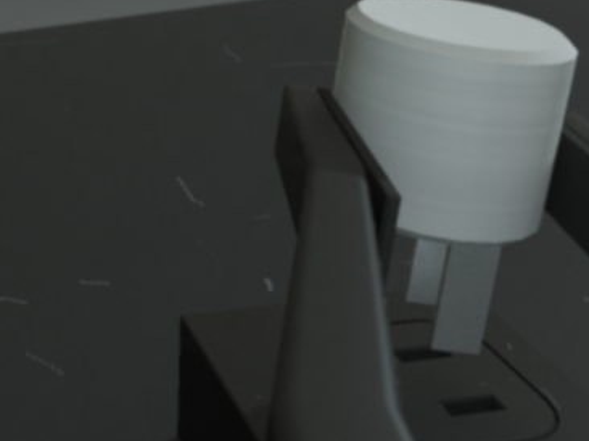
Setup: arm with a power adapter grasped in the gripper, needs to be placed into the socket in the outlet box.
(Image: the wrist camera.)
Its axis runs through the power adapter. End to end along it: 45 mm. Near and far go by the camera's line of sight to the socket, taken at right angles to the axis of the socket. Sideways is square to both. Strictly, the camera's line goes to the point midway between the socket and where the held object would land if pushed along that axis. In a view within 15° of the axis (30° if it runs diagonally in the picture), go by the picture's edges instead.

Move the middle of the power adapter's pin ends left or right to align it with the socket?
right
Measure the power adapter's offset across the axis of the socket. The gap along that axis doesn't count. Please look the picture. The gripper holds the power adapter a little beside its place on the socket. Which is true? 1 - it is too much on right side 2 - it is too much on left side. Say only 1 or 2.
2
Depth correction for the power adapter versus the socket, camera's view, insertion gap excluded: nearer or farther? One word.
nearer
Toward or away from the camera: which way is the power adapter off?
Away from the camera
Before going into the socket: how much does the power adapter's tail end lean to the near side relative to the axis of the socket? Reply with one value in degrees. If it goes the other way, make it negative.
-3.0
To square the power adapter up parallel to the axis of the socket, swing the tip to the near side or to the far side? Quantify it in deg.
3.0° to the far side
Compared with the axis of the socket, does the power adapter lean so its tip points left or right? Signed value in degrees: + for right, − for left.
-4.9
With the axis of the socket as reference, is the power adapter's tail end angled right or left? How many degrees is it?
4.9° right
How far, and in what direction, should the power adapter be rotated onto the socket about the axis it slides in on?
15.4 degrees counterclockwise
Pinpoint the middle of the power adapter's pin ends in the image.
(402,322)
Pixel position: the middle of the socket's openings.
(412,382)
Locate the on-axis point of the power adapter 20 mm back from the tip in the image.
(426,193)
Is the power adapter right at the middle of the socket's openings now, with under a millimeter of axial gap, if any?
no
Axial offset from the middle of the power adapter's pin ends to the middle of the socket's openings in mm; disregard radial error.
8 mm
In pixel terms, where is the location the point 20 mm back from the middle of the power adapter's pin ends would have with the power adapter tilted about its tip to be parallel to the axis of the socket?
(412,193)
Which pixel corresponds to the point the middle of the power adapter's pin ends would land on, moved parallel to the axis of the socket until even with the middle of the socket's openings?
(398,371)
